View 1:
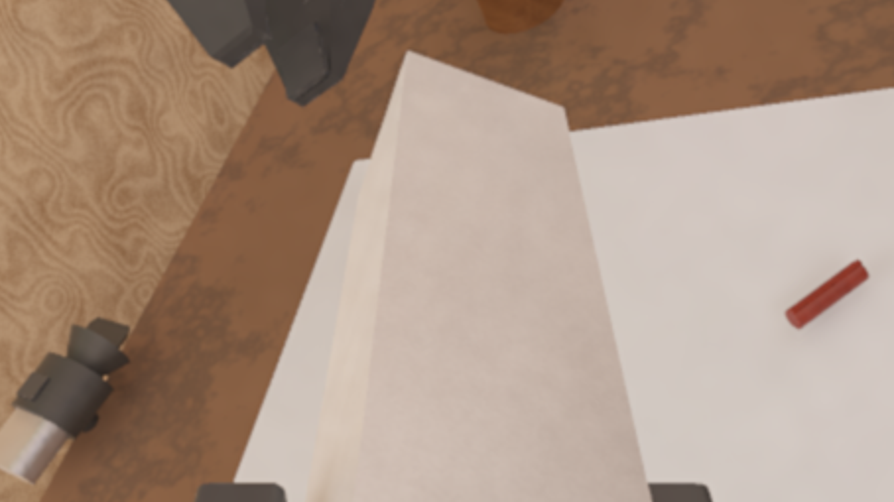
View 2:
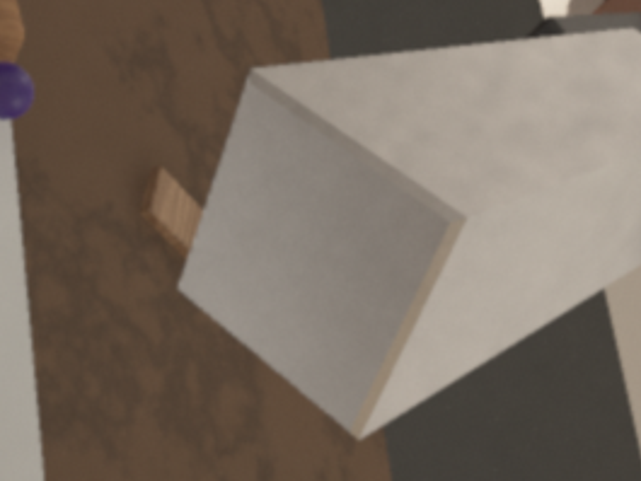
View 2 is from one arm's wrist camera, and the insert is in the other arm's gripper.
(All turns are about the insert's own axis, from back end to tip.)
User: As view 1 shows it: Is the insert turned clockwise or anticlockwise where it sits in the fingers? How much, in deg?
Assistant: clockwise, 19°
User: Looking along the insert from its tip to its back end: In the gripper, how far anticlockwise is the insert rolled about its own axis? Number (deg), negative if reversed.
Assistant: 19
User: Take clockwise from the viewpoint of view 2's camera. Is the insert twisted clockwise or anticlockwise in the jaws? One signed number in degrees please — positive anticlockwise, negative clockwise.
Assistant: 19
